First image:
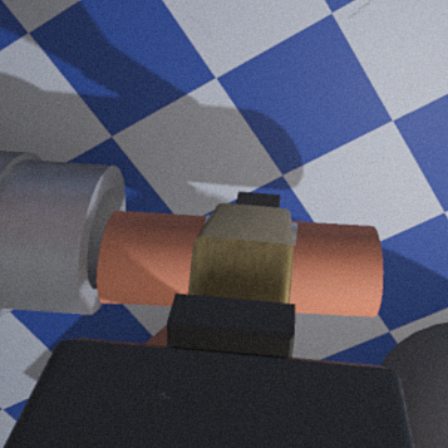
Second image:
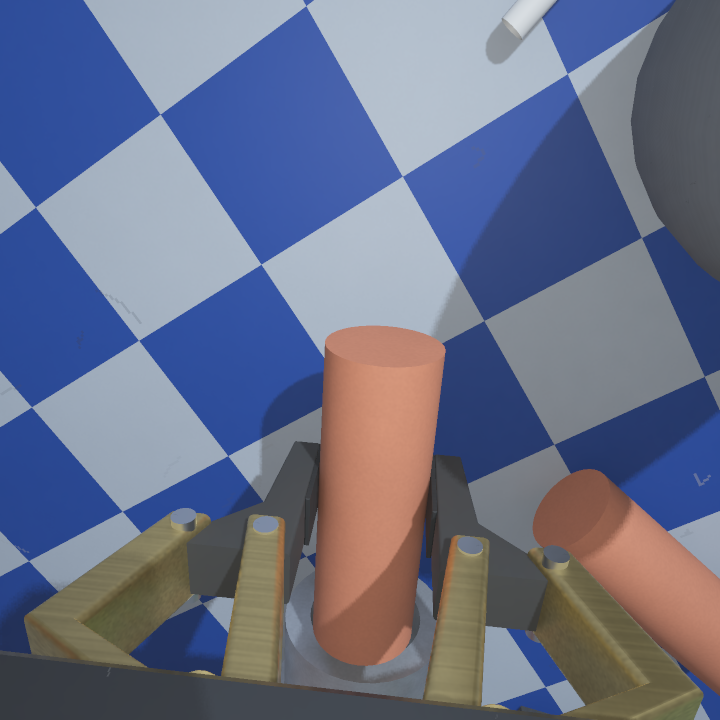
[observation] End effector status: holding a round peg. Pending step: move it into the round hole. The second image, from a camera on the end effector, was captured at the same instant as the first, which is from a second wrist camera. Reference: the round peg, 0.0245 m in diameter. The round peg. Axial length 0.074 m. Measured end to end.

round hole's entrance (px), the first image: (104, 237)
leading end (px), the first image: (110, 255)
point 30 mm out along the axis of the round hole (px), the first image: (206, 244)
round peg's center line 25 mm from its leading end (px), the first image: (200, 260)
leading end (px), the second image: (362, 625)
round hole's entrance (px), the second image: (365, 614)
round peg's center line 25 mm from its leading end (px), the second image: (369, 542)
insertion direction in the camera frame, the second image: [-0.06, 0.92, 0.39]
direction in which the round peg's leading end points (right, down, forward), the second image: [-0.06, 0.93, 0.37]
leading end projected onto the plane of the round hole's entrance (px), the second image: (361, 637)
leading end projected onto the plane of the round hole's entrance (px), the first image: (95, 254)

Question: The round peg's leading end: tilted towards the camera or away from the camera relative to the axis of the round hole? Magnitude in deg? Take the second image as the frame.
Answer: 1° towards

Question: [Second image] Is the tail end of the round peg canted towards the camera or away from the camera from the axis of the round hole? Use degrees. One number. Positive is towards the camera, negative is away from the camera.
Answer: -1

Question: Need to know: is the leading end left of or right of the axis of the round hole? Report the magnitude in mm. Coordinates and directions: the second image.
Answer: 0.6 mm left

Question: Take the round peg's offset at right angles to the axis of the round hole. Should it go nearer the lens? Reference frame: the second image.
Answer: No

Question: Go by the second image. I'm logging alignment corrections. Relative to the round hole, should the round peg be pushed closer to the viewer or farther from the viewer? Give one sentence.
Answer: It should be pushed farther from the viewer.

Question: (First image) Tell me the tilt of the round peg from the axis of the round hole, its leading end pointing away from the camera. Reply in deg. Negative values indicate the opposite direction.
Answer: -1
